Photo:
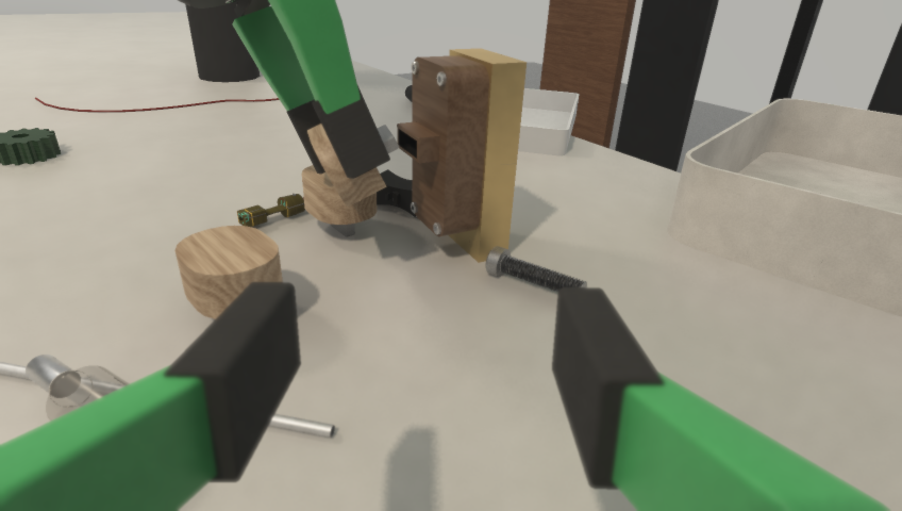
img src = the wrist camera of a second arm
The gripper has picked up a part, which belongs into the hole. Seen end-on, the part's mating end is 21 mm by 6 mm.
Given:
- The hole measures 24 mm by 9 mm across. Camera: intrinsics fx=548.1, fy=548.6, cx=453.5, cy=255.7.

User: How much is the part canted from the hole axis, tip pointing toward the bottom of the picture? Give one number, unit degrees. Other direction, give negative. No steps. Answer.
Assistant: -20

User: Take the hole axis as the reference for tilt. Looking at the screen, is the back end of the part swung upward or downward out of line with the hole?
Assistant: downward

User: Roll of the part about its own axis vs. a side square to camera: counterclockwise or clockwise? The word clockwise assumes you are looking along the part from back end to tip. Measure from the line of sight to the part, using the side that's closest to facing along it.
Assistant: clockwise

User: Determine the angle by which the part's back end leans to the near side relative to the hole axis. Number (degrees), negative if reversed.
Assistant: -17

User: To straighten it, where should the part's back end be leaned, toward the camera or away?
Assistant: It should be leaned toward the camera.

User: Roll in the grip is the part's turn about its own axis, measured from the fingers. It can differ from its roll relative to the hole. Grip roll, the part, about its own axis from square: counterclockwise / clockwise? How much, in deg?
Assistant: clockwise, 14°

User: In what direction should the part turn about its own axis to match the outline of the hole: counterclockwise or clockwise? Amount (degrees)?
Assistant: 0°

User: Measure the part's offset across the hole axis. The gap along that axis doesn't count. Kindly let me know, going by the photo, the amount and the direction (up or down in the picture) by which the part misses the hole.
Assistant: Up, 4.3 mm

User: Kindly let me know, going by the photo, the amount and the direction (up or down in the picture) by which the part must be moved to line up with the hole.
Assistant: Down, 4.3 mm
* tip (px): [392, 135]
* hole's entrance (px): [407, 142]
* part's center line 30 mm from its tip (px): [338, 163]
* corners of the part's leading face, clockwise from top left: [385, 124], [394, 137], [399, 147], [390, 134]
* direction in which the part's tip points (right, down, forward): [0.88, -0.47, 0.06]
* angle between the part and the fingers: 93°
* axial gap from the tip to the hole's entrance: 8.2 mm
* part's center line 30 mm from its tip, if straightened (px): [333, 141]
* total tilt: 27°
